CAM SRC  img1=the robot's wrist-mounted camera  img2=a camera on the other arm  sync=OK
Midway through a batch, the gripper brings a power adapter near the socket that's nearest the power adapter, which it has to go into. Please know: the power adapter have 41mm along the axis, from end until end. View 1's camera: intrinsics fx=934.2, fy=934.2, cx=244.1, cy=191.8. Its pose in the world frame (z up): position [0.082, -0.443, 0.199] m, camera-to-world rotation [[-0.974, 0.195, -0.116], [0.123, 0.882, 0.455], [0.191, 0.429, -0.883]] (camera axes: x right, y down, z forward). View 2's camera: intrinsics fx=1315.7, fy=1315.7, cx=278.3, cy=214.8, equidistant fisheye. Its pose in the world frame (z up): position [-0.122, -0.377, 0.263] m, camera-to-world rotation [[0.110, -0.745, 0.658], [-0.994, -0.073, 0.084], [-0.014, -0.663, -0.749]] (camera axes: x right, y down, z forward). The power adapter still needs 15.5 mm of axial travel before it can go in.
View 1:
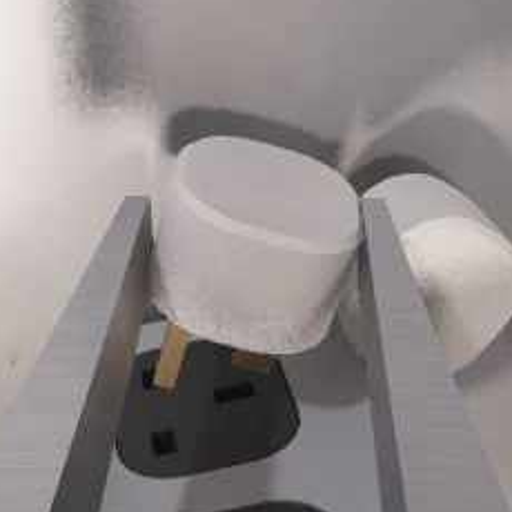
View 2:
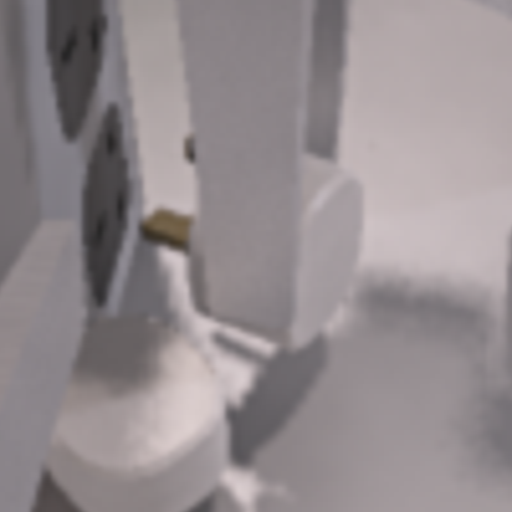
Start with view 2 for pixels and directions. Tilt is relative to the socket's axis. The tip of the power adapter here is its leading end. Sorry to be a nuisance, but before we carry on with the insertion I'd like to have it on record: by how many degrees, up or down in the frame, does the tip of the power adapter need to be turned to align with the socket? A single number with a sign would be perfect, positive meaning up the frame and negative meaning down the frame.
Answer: -13°
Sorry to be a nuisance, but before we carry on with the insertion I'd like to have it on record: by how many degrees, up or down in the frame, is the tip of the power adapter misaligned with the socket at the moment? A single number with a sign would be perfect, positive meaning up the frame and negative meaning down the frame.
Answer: +13°
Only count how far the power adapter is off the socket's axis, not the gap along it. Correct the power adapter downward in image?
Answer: Yes
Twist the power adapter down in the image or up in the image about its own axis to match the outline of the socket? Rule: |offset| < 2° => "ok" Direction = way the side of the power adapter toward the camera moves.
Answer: down
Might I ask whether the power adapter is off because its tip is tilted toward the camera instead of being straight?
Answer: No
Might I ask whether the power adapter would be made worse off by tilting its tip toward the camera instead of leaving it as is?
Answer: No
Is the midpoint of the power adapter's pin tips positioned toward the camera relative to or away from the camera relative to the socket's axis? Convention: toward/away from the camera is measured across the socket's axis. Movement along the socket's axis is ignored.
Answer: toward
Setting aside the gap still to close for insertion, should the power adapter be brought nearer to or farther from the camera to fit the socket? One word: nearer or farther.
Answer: farther
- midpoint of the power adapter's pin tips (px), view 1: (215, 356)
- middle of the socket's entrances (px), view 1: (201, 399)
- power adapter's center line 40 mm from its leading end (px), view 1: (270, 189)
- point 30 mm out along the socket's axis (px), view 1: (183, 283)
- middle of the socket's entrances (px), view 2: (107, 206)
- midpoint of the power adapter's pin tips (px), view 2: (166, 205)
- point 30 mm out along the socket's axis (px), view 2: (233, 218)
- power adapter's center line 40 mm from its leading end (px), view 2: (323, 261)
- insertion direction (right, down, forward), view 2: [-0.99, -0.09, 0.10]
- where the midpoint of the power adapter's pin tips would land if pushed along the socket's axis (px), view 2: (100, 199)
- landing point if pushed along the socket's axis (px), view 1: (223, 415)
